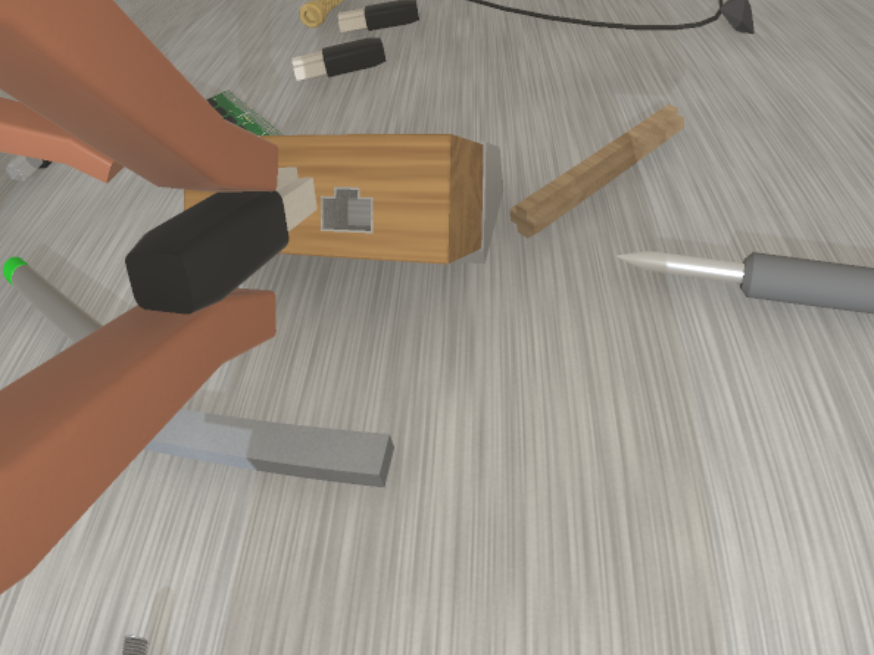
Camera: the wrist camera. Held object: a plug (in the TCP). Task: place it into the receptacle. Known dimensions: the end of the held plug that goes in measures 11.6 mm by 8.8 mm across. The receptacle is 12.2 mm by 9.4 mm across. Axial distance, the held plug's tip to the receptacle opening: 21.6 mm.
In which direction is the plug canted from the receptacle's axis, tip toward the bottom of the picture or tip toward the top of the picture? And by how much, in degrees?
17° up
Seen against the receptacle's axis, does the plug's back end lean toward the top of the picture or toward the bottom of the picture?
down
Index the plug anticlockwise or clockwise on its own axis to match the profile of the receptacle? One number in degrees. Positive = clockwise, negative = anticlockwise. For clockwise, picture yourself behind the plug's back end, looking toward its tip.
1
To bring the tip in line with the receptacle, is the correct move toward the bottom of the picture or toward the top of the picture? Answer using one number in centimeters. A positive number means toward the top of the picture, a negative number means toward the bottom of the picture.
-0.52
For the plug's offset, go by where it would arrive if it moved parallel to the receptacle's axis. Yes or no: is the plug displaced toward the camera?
No
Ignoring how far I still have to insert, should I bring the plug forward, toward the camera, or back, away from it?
I should bring it forward.
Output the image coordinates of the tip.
(290, 193)
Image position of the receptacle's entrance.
(346, 214)
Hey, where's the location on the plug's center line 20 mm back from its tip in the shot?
(239, 227)
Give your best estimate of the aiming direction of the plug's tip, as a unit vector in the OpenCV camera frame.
[0.28, -0.32, 0.91]
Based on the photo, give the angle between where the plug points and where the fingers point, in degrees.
21
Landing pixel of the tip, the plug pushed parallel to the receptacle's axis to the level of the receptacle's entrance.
(334, 192)
